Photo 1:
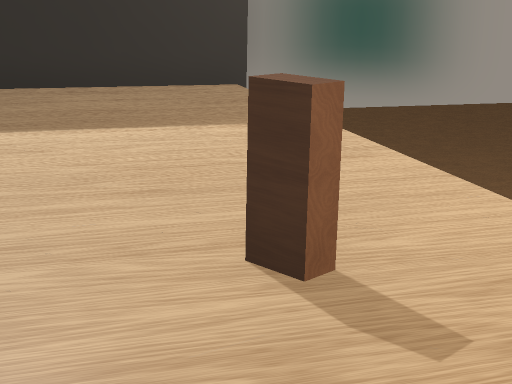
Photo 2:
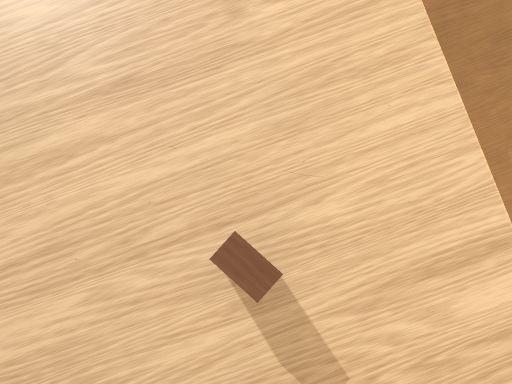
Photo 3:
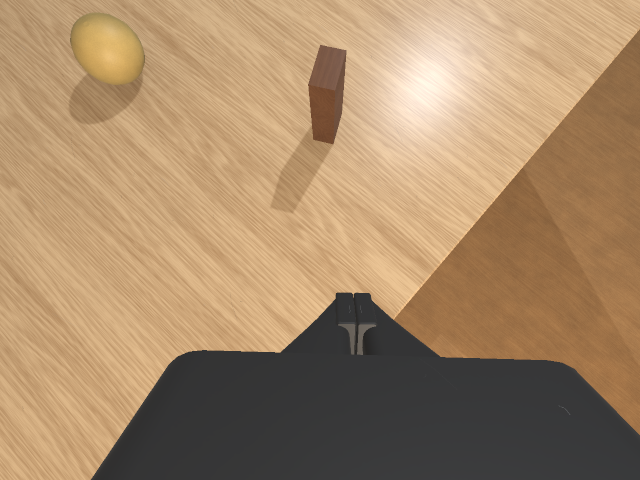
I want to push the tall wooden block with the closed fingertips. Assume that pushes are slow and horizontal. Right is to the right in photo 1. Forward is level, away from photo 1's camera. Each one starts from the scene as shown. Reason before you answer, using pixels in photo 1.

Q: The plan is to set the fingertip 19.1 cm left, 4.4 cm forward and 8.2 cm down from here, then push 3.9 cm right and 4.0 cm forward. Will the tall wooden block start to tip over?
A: Center of mass: (292, 174)
Path: (213, 104) to (309, 92)
The push is 7.6 cm up, and the edge of the base is 1.0 cm past the center of mass.
Tipping takes table friction over about 0.1, and most tables have more.
Answer: Yes

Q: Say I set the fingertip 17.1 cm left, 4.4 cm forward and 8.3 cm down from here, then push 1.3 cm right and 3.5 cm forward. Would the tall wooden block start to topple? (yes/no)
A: Center of mass: (292, 174)
Path: (266, 107) to (295, 95)
The push is 7.5 cm up, and the edge of the base is 1.2 cm past the center of mass.
Tipping takes table friction over about 0.2, and most tables have more.
Answer: yes
